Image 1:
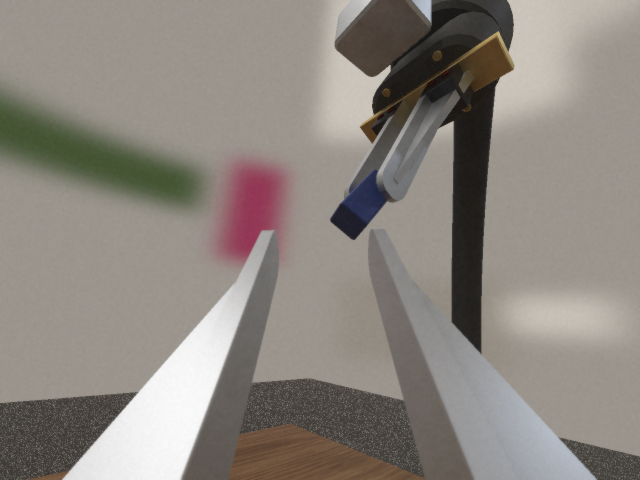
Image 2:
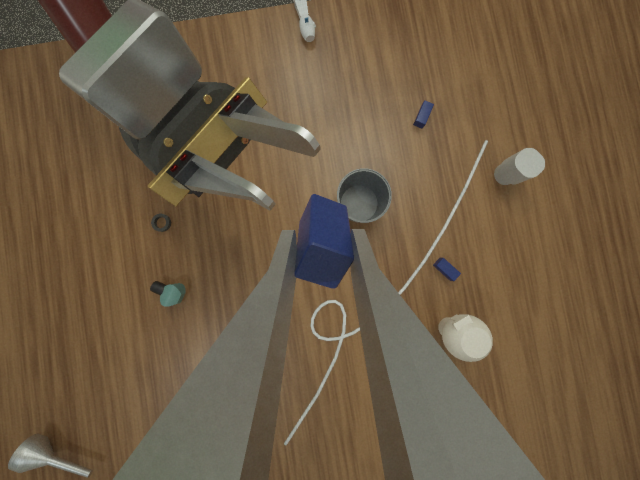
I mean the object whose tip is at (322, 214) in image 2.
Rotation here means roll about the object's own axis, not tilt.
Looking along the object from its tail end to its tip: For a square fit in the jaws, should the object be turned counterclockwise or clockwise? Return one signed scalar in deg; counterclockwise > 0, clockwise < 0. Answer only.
24
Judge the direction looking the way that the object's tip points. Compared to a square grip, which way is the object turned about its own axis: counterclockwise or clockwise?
clockwise
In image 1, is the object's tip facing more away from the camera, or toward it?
toward
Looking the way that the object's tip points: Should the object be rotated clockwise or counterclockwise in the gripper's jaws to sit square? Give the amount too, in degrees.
counterclockwise, 24 deg
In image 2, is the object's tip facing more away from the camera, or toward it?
away
